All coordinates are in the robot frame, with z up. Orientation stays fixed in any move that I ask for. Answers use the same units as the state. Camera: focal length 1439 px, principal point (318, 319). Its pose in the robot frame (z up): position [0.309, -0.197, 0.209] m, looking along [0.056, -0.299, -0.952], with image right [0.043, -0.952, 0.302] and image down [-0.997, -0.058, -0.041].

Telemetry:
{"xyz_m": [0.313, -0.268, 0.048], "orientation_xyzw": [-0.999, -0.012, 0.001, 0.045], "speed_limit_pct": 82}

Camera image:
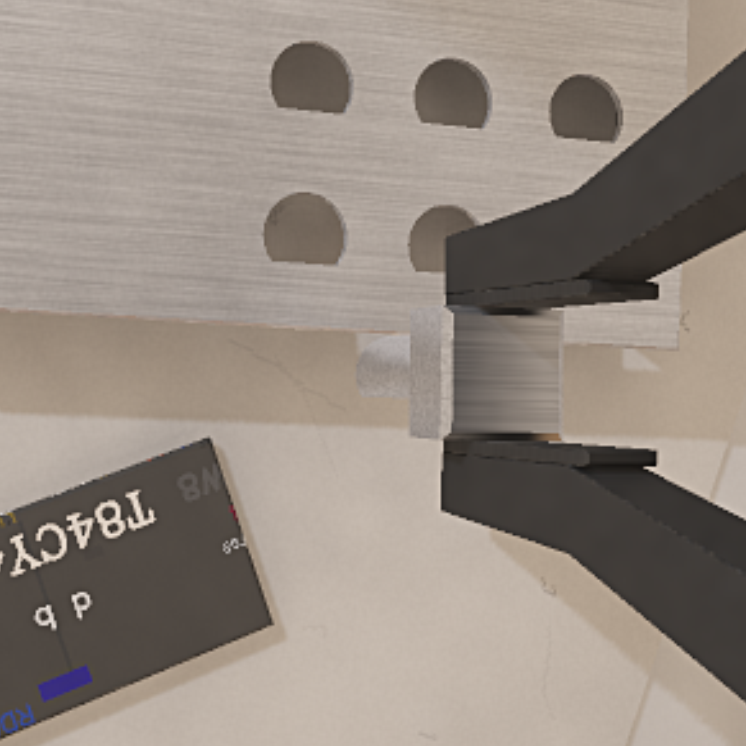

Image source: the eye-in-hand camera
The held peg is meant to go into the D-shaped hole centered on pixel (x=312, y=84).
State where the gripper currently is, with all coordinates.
[0.313, -0.268, 0.048]
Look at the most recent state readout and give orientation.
[-0.999, -0.012, 0.001, 0.045]
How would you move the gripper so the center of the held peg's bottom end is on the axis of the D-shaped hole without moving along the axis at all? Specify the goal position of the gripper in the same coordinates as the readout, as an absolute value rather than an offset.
[0.354, -0.256, 0.048]
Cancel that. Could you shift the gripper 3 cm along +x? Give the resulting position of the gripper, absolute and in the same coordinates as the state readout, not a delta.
[0.343, -0.268, 0.048]
